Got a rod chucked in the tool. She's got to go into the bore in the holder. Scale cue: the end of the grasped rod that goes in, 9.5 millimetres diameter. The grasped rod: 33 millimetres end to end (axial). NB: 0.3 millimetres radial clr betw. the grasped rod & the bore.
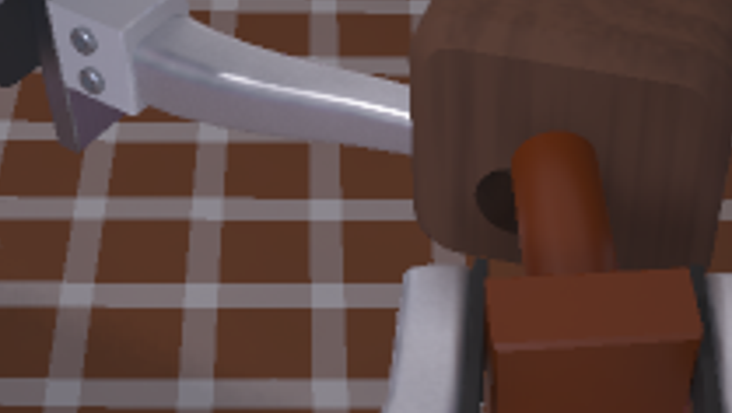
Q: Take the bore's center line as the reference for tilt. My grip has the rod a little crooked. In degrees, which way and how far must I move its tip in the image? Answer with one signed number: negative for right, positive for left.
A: -19°
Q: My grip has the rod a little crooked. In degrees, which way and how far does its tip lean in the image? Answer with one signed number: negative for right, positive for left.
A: 19°
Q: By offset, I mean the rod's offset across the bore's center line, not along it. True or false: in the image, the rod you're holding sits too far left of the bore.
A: False
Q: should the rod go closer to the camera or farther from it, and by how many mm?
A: farther from the camera, 9 mm
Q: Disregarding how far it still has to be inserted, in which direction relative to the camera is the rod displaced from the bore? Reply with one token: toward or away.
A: toward
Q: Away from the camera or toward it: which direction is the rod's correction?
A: Away from the camera.
